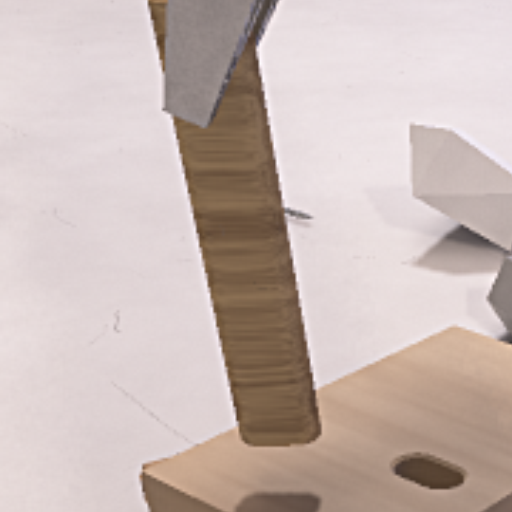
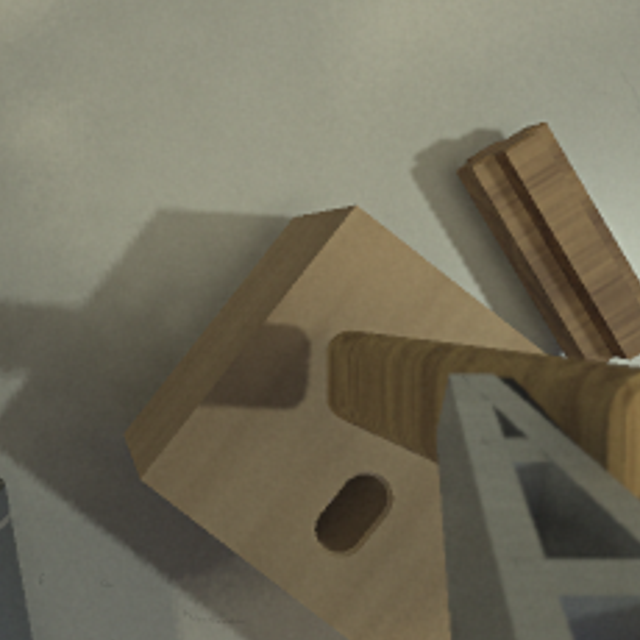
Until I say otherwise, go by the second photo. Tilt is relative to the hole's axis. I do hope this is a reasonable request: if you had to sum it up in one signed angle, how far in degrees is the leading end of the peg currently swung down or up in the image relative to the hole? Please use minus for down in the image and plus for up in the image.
-2°
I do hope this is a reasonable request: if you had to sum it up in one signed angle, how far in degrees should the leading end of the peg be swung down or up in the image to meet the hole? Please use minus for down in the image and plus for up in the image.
+2°
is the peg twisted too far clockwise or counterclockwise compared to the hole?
counterclockwise
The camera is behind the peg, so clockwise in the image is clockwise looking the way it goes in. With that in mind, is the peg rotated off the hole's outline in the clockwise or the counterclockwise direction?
It's rotated off in the counterclockwise direction.
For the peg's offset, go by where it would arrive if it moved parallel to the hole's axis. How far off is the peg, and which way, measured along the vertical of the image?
25.8 mm toward the top
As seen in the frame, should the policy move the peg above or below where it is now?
Below
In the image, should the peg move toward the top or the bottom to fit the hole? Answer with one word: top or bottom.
bottom
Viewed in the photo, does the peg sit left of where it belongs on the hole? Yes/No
Yes
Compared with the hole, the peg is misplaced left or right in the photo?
Left
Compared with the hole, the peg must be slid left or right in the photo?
Right
